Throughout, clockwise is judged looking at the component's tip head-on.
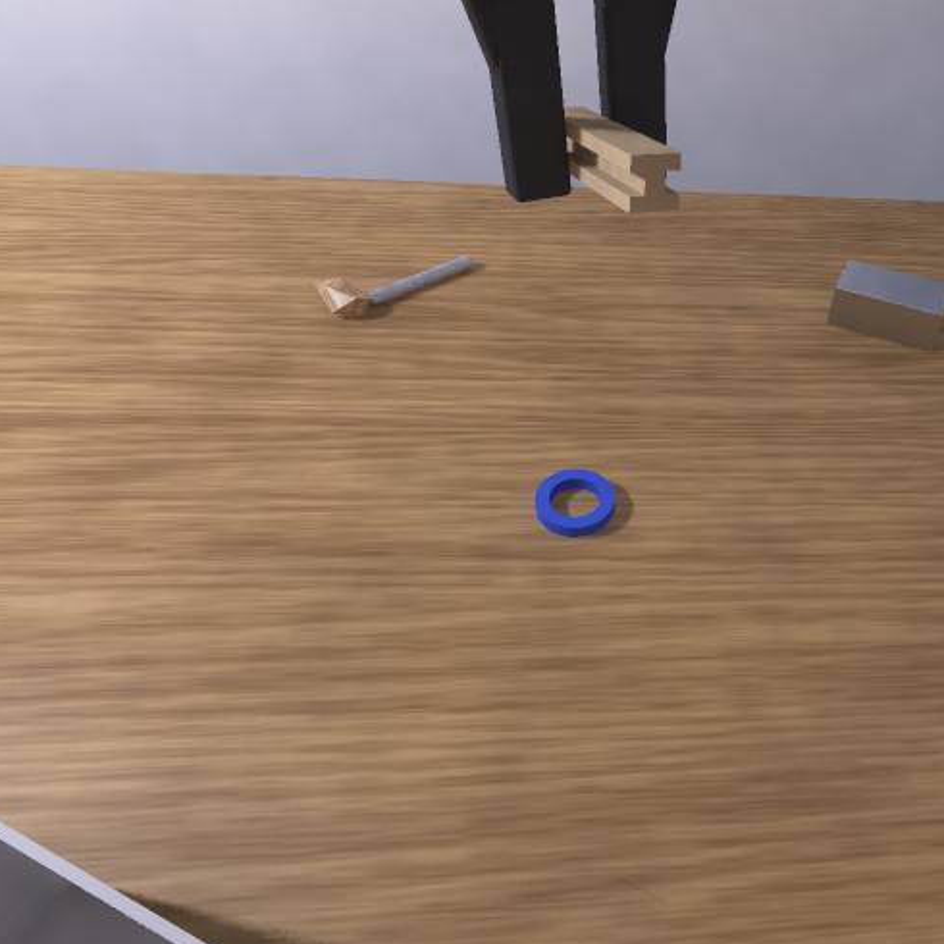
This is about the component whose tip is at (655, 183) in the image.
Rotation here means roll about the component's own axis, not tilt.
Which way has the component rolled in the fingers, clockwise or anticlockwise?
clockwise

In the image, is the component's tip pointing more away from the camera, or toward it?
toward
